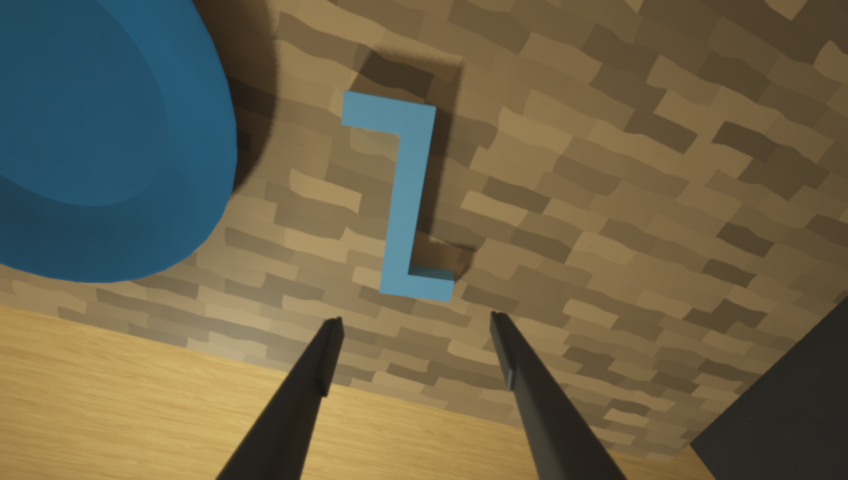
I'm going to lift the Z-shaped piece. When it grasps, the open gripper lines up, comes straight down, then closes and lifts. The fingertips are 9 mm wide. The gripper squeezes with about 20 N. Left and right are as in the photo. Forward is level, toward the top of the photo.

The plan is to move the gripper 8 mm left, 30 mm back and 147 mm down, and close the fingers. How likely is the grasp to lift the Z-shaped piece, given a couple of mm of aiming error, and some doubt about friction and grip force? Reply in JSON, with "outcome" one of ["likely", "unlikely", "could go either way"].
{"outcome": "likely"}

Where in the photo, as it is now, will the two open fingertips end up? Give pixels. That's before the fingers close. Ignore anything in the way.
(373, 236) and (440, 234)

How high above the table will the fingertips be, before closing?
5 mm

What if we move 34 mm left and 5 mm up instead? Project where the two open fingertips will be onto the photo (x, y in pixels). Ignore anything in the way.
(247, 335) and (400, 329)

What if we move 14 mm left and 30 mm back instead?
(317, 383) and (451, 378)

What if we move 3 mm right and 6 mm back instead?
(352, 339) and (495, 334)

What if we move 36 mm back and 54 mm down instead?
(368, 314) and (465, 311)

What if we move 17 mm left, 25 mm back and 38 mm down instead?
(328, 317) and (436, 313)

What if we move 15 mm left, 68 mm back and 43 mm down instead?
(343, 371) and (438, 368)

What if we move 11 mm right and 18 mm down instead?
(378, 298) and (507, 293)
